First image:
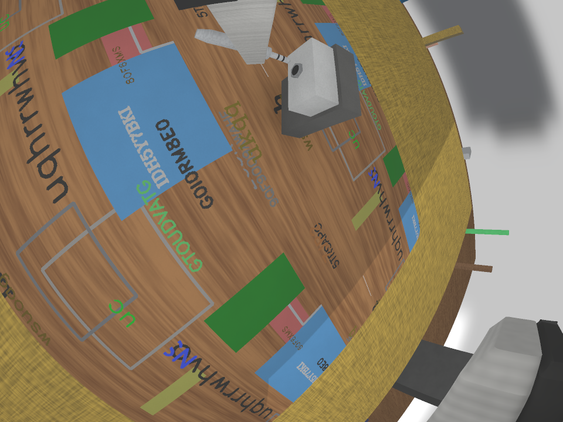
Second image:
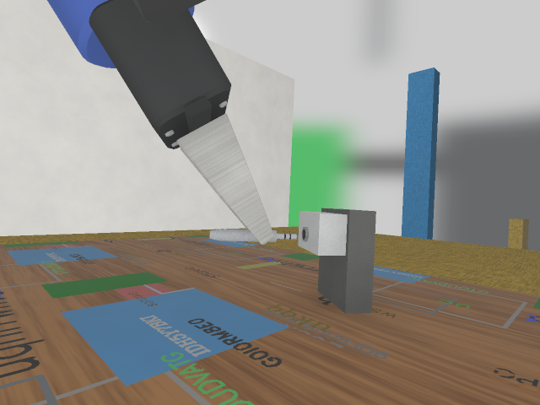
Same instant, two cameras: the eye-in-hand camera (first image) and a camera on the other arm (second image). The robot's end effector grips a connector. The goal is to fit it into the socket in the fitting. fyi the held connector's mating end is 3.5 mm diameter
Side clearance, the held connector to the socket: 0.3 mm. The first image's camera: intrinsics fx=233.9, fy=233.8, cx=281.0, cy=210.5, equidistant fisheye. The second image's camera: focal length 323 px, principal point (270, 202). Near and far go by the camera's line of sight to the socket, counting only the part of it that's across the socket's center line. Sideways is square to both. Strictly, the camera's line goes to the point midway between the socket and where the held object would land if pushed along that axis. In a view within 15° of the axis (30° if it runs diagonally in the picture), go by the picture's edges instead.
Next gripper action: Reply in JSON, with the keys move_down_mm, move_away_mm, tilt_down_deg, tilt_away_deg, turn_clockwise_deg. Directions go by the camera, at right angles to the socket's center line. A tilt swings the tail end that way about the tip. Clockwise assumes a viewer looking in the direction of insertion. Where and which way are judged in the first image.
{"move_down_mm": 3.7, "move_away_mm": -6.5, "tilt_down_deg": 0, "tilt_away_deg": 0, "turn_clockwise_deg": 0}
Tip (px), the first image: (289, 61)
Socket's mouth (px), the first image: (295, 70)
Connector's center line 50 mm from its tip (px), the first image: (206, 35)
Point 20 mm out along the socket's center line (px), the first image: (264, 59)
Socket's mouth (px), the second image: (303, 234)
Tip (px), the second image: (296, 236)
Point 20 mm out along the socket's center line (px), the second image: (272, 233)
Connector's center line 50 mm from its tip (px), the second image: (219, 234)
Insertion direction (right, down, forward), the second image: [0.98, 0.04, 0.20]
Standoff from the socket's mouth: 2.5 mm
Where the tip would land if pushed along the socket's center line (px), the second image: (300, 236)
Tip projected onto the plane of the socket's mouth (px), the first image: (292, 62)
